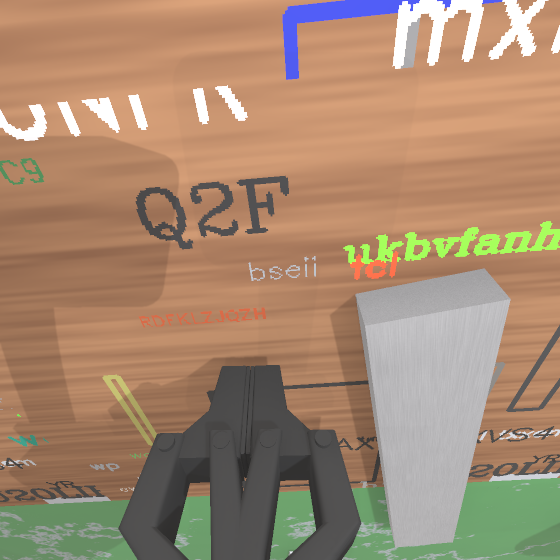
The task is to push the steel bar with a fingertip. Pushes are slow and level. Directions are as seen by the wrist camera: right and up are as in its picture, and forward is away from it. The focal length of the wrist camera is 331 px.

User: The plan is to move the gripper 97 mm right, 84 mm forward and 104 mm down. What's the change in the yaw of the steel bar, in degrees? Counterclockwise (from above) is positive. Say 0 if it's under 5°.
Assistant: 7

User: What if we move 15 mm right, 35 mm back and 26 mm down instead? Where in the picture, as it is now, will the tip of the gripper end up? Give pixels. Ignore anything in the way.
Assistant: [300, 525]
